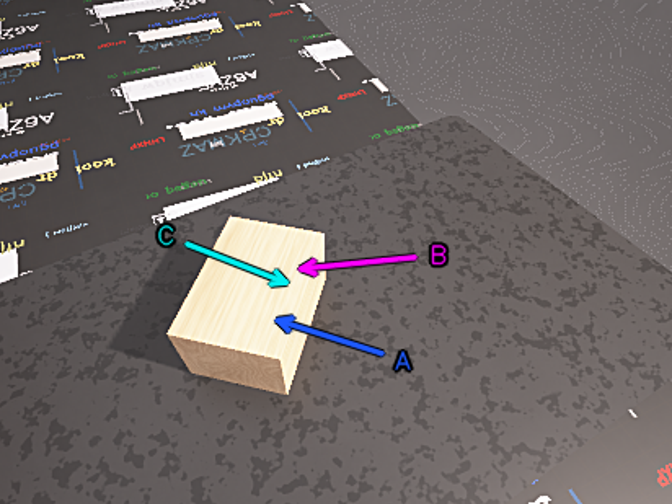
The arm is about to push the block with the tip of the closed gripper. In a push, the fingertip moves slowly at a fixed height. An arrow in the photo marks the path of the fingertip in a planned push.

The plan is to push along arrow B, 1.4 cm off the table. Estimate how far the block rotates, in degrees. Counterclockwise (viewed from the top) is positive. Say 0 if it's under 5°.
18
